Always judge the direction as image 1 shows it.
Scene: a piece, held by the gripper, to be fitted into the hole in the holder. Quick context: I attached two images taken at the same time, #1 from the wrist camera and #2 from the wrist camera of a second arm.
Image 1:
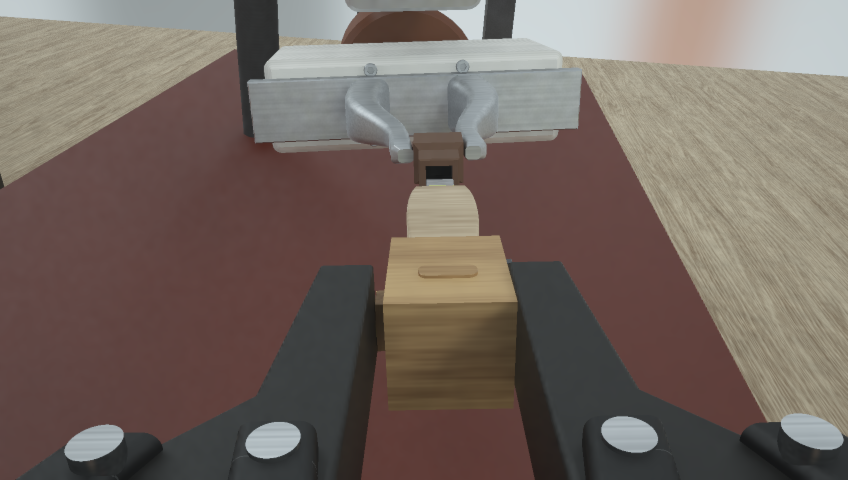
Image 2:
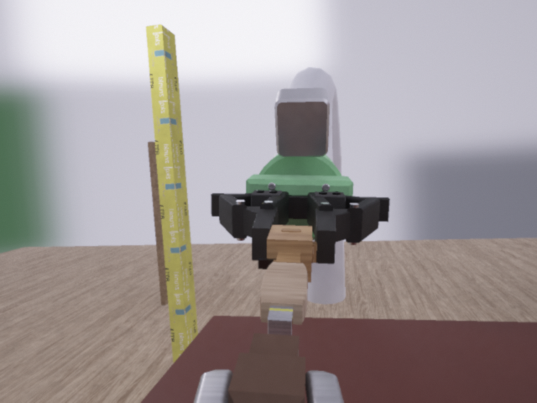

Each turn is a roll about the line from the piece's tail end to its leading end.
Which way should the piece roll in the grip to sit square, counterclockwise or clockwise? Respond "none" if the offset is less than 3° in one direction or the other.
none
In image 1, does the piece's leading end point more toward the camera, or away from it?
Away
